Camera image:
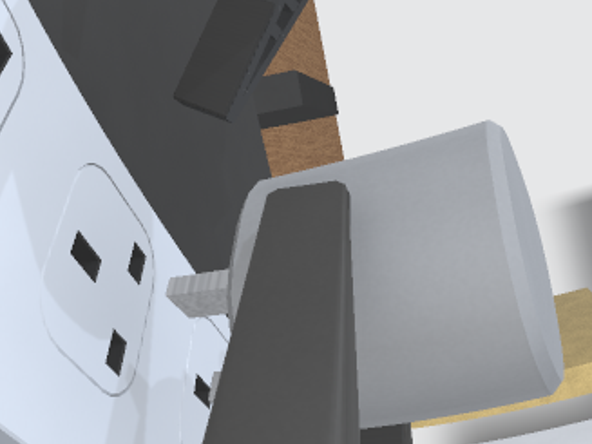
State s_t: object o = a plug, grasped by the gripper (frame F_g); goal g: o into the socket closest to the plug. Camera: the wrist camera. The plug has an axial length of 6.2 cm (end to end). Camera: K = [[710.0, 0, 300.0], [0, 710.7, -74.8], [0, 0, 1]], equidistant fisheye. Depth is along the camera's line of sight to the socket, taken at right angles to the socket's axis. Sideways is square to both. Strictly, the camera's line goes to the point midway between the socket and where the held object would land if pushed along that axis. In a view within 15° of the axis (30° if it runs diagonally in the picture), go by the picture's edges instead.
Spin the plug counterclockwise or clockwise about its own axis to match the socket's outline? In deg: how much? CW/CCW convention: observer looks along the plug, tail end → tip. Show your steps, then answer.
Across its tip, its midline runs from (184, 384) to (210, 259)
Matched to the socket, that would run from (184, 384) to (210, 259)
So it's rolled about 0°
Answer: 0 degrees
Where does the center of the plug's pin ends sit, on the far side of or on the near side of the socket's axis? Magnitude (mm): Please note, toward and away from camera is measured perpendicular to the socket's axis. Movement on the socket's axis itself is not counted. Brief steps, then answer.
Tip at (198, 318), socket at (105, 279)
Gap along the axis ≈ 16.0 mm
Pushed straight in, it lands at (122, 323)
Its miss has a component of 13.3 px to the far side
Scale that way ≈ 2.53 px/mm
Offset = 13.3 / 2.53 = 5.3 mm
Answer: 5.3 mm to the far side
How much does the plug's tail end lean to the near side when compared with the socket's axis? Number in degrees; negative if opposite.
8
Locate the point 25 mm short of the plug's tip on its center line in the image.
(322, 301)
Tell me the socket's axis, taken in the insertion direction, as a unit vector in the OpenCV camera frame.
[-0.96, 0.24, 0.16]
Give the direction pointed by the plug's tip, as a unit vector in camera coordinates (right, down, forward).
[-0.91, 0.33, 0.26]
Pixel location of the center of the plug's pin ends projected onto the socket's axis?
(181, 274)
